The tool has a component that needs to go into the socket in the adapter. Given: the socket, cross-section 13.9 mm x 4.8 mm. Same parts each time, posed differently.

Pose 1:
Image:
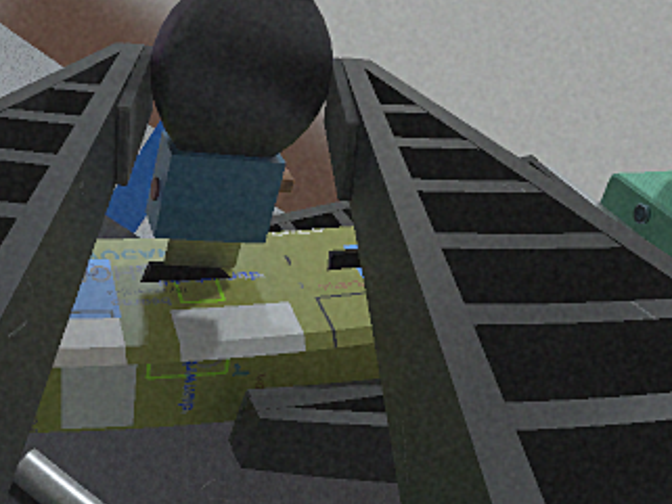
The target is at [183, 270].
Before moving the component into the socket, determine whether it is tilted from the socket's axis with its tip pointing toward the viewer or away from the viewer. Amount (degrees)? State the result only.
3.1 degrees toward
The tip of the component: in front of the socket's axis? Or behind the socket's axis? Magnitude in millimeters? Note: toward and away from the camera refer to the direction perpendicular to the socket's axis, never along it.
2.0 mm behind
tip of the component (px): [196, 260]

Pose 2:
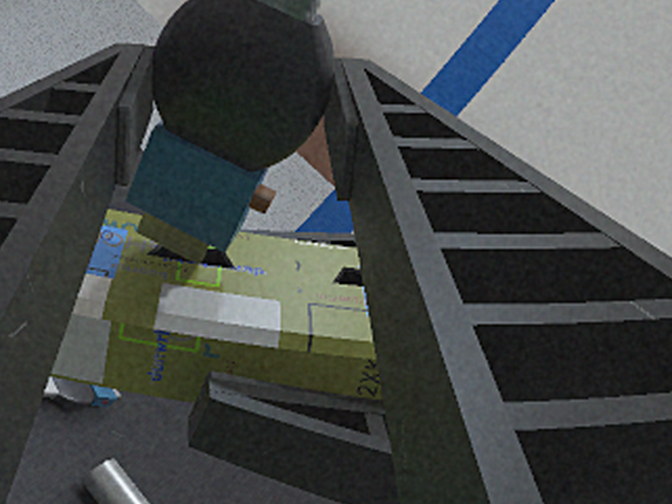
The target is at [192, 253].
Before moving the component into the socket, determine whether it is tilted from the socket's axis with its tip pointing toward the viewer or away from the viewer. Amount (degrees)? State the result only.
6.4 degrees away
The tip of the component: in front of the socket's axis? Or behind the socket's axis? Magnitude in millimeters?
0.3 mm in front
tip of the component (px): [171, 243]

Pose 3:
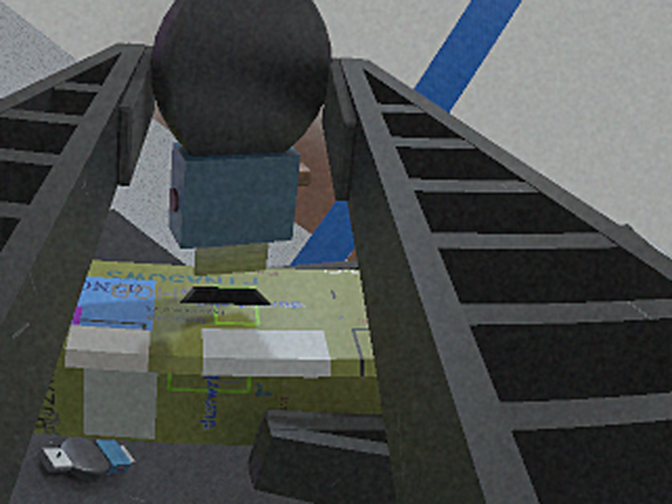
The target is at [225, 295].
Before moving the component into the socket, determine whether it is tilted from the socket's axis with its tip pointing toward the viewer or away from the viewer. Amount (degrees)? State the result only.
0.4 degrees toward
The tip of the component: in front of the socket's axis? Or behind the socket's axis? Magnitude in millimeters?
0.4 mm in front
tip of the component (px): [227, 268]

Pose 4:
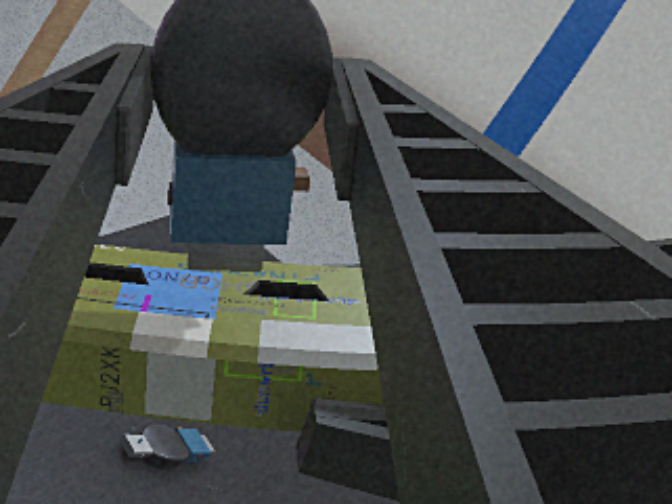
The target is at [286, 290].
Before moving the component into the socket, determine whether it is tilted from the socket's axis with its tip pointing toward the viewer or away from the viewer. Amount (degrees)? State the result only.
1.0 degrees away
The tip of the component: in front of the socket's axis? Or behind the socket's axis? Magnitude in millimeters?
8.9 mm in front
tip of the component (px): [223, 265]
